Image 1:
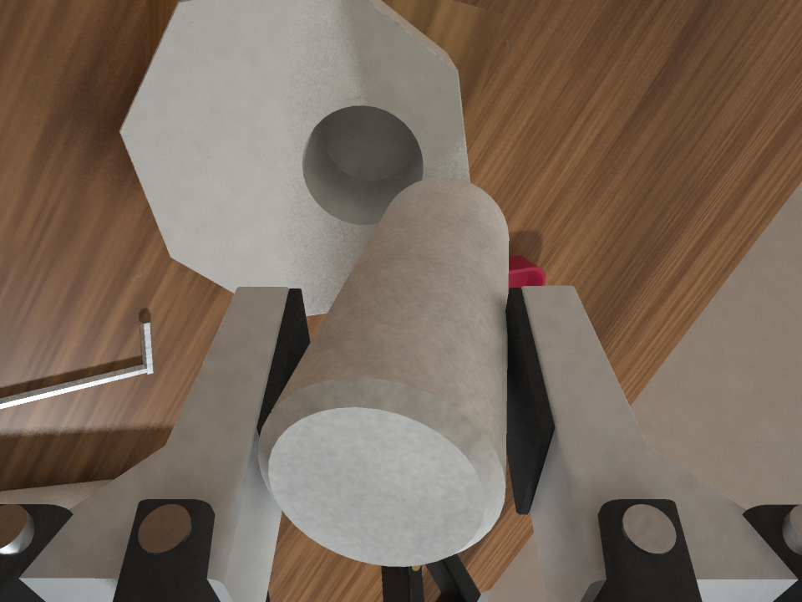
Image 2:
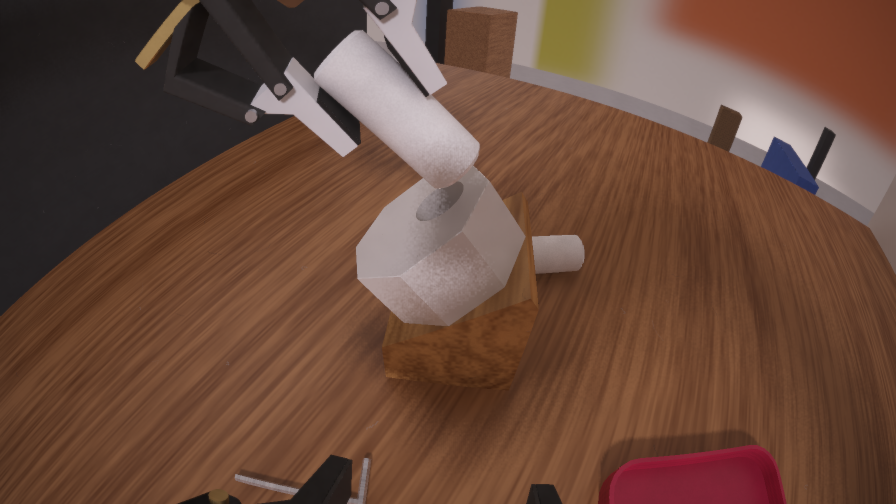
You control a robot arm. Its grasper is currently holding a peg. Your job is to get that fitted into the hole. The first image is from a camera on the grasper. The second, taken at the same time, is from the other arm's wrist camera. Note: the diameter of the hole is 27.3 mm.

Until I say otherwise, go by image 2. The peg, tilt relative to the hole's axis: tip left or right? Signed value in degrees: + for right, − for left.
9

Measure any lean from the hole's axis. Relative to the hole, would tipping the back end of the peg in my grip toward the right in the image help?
Yes

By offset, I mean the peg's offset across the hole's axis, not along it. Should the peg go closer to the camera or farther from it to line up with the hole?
Farther

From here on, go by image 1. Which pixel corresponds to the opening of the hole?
(362, 168)

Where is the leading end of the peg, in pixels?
(444, 236)

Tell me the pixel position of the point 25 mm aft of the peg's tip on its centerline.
(429, 291)

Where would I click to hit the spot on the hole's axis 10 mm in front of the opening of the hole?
(359, 182)

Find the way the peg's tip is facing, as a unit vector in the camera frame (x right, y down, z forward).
[0.18, -0.48, 0.86]

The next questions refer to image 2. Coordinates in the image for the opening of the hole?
(439, 200)

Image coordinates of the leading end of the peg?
(458, 167)

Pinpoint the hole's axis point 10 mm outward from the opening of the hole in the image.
(427, 185)

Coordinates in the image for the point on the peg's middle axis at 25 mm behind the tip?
(416, 127)

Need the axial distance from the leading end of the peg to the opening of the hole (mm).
13.4

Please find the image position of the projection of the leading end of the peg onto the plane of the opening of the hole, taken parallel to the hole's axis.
(474, 190)

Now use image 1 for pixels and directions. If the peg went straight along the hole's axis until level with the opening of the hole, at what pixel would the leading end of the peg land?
(440, 213)

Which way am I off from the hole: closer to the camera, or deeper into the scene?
Deeper into the scene.

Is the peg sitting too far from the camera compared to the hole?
Yes
